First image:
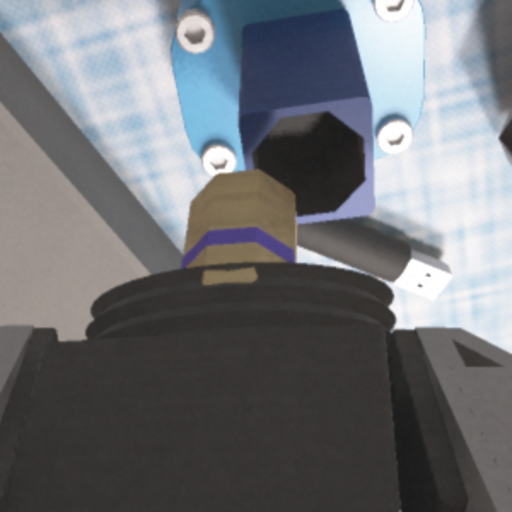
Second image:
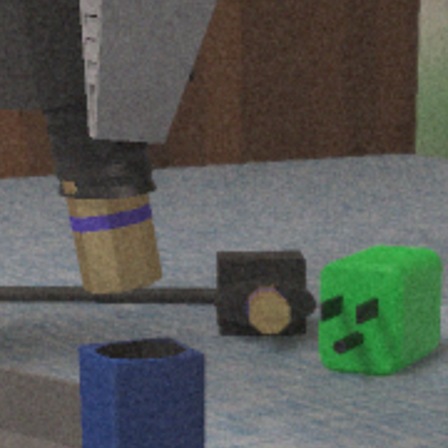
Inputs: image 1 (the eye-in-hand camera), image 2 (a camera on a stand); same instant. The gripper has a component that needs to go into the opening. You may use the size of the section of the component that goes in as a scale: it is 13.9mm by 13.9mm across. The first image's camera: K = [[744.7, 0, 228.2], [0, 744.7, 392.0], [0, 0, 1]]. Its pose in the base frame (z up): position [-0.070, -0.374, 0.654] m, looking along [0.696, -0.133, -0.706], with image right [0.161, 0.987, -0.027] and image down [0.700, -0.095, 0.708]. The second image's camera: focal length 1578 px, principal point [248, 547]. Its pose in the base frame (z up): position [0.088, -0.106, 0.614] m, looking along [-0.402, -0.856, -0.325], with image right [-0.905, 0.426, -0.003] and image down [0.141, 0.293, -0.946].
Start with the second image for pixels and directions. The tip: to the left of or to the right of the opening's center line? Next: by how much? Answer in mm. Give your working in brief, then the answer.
Tip at [123, 285], opening at [140, 350]
Gap along the axis ≈ 10.5 mm
Pushed straight in, it lands at [125, 340]
Its miss has a component of 15.3 px left
Scale that way ≈ 5.37 px/mm
Offset = 15.3 / 5.37 = 2.8 mm
=> 2.8 mm left

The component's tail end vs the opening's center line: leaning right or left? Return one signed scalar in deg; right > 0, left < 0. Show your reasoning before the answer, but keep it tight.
Tip at [123, 285]
30 mm back along its center line: [93, 121]
If it were straight, that would be at [118, 119]
The difference has a component of 25.4 px left
At about 5.55 px/mm, that's 25.4 / 5.55 = 4.6 mm
Its tail end leans asin(4.6 / 30) = 9° that way, so its tip points right
=> -9

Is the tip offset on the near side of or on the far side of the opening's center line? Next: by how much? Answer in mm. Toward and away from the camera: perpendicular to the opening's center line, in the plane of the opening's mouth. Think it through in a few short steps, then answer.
The second image: tip at [123, 285], opening at [140, 350]
The first image: tip at [244, 211], opening at [309, 167]
Let g be the gap along the axis, d the offset away from the second image's camera, and s the offset to the right in the second image
s ≈ -2.8 mm
In the second image it looks 12.1 mm out along the axis: 0.98 g + 0.2 d = 12.1
In the first image it looks -9.3 mm across the axis (right is positive): -0.93 d + 0.36 s = -9.3
Solving: g = 10.5 mm, d = 8.9 mm
=> 8.9 mm to the far side
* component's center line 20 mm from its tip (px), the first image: [237, 320]
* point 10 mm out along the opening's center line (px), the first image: [312, 203]
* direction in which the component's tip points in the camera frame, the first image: [0.06, -0.80, 0.59]
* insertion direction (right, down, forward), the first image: [0.03, -0.71, 0.71]
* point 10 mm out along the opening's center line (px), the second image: [139, 295]
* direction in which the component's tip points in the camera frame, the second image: [0.16, 0.93, 0.33]
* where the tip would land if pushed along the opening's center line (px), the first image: [245, 172]

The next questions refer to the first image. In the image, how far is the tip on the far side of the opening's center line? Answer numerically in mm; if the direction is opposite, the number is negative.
0.2
